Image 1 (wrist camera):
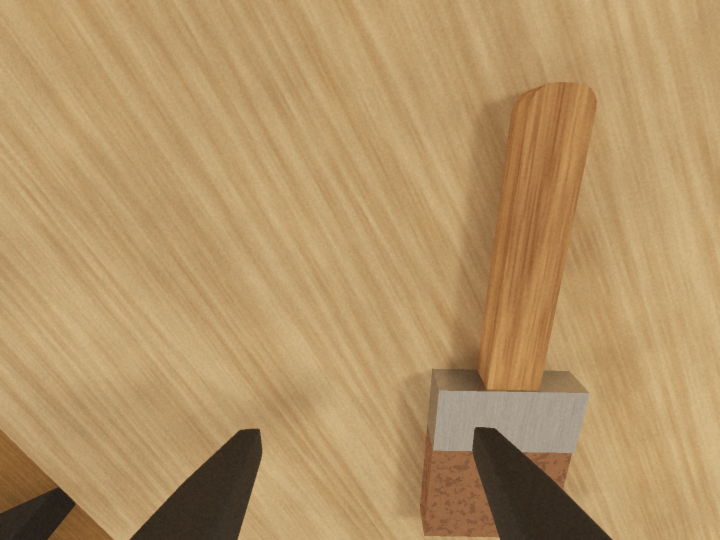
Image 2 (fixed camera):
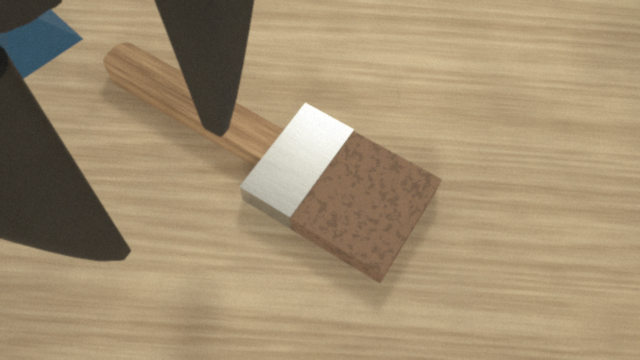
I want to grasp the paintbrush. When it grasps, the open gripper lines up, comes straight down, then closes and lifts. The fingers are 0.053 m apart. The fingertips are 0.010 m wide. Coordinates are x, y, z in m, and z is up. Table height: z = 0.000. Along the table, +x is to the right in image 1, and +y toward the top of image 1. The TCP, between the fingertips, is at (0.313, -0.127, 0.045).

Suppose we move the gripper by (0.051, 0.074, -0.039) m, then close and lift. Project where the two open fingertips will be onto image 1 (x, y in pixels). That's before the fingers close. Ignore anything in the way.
(451, 131) and (639, 128)

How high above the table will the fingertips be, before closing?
0.007 m

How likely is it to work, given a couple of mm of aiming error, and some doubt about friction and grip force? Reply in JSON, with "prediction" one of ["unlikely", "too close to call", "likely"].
{"prediction": "likely"}

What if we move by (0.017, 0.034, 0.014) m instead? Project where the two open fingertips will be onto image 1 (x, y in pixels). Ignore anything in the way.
(316, 353) and (606, 351)

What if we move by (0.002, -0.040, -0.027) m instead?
(297, 473) and (446, 472)

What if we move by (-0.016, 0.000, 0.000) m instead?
(196, 440) and (407, 439)
